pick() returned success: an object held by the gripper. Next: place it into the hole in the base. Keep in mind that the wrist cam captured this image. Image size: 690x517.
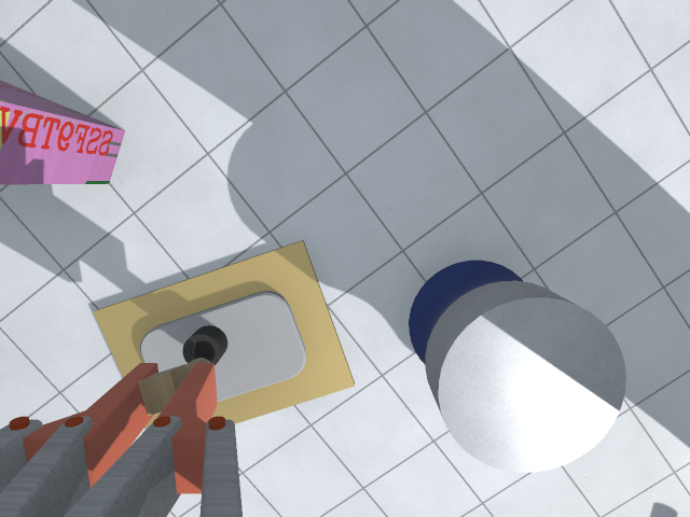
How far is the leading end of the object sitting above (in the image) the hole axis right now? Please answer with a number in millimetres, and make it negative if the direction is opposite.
-5.1
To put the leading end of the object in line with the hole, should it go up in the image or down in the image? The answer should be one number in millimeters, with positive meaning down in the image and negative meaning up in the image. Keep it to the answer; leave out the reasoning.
-5.1
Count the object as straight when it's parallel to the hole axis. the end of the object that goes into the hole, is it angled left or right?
right
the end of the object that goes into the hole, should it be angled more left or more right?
left
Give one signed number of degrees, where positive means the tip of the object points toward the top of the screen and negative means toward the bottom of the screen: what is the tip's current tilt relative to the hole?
-10
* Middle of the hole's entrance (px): (201, 352)
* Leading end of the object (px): (201, 369)
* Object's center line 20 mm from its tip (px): (179, 382)
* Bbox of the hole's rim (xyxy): [190, 341, 213, 363]
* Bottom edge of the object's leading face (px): (201, 380)
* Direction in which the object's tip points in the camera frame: [0.09, 0.00, 1.00]
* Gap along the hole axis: 5.8 mm
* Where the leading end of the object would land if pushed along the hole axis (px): (205, 363)
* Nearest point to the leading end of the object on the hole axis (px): (197, 357)
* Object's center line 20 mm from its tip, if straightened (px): (184, 391)
